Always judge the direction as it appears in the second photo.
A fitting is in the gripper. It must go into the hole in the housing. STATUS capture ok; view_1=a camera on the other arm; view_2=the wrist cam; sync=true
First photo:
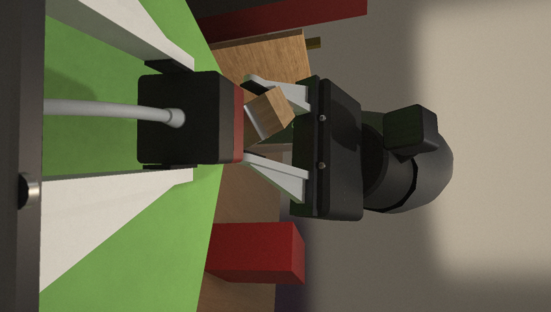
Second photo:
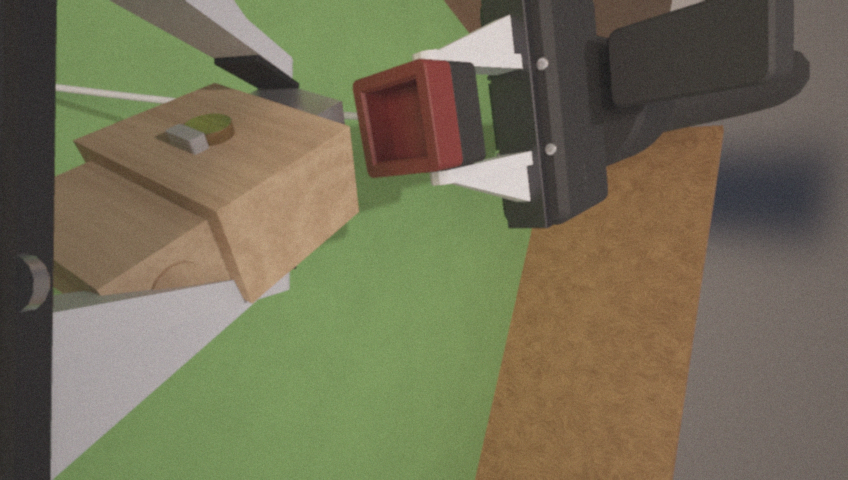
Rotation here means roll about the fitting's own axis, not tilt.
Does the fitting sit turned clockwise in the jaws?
yes

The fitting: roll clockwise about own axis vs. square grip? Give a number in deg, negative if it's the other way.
24.0

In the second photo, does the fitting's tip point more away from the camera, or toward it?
away
